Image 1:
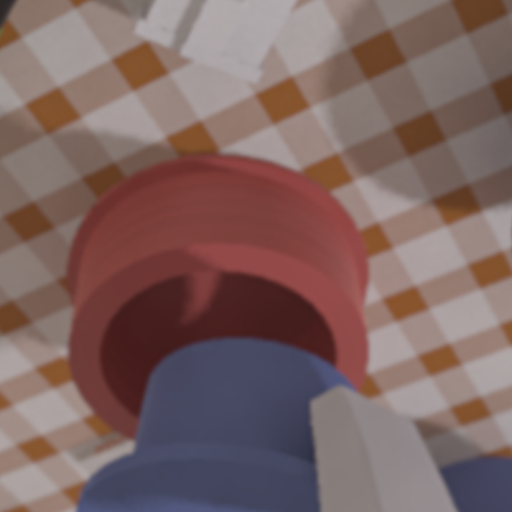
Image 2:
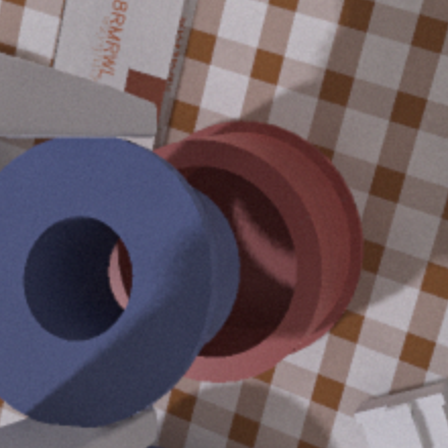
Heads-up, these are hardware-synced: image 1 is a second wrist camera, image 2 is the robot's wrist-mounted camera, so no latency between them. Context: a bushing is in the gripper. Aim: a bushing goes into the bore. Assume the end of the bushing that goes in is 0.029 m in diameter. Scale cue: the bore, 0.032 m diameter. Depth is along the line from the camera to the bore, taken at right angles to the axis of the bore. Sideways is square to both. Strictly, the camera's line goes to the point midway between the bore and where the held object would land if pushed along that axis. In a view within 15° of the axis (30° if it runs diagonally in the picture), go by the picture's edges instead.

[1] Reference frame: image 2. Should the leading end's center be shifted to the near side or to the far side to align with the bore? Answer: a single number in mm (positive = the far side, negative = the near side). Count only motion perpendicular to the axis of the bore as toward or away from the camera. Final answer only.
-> -5.8

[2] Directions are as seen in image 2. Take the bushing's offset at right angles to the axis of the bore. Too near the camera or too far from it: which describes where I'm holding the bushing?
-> Too far from it.

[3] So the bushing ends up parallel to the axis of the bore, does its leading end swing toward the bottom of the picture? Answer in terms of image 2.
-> No

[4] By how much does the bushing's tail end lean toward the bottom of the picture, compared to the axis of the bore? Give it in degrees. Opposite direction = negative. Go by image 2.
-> -10

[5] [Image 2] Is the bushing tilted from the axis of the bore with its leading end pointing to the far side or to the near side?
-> Far side

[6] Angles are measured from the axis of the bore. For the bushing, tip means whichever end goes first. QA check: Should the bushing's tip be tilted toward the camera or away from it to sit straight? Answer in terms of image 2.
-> The tip should be tilted 6° toward the camera.
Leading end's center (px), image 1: [254, 408]
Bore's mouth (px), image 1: [218, 361]
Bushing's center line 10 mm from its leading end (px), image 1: [245, 474]
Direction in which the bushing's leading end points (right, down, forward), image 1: [0.15, -0.67, 0.72]
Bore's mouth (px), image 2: [204, 262]
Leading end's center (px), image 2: [155, 269]
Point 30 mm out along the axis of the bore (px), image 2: [93, 319]
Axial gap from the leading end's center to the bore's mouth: 4.5 mm
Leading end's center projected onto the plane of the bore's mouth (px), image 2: [169, 263]
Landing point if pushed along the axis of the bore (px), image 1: [253, 383]

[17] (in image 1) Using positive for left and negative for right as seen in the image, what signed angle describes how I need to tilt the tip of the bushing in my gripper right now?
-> 8°

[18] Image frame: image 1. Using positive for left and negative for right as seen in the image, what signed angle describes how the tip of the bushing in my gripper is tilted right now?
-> -8°
